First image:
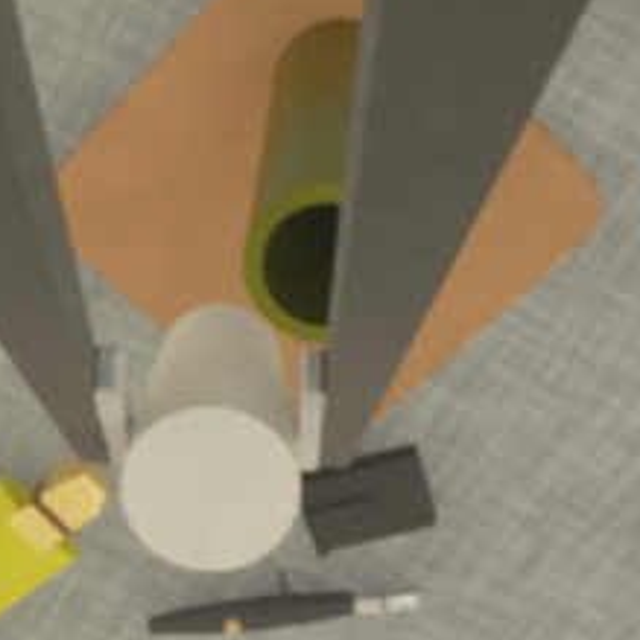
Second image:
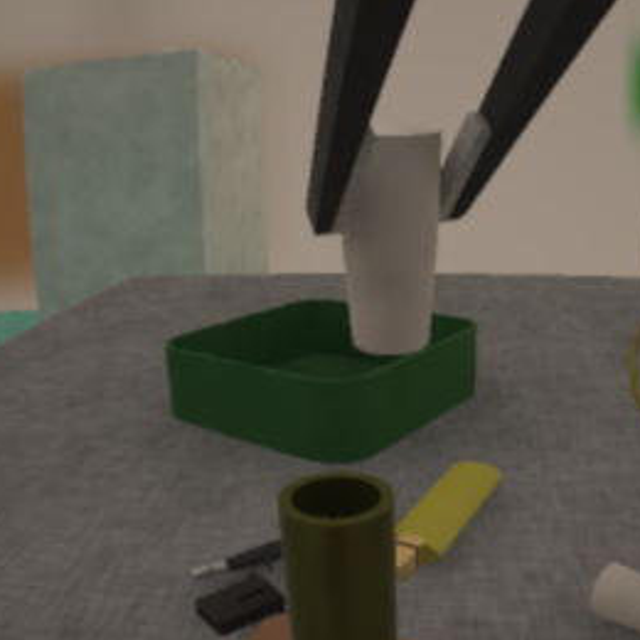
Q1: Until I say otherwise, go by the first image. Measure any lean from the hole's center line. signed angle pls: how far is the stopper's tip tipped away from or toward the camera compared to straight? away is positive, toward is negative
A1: +6°
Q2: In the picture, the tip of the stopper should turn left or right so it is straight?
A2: right
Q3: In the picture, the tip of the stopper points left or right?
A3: left
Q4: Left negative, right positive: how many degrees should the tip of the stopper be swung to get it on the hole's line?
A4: 2°
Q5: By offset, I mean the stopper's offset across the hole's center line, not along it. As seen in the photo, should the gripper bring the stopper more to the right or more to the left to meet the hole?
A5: It should bring it more to the right.
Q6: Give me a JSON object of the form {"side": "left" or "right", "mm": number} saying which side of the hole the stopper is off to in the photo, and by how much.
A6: {"side": "left", "mm": 11}
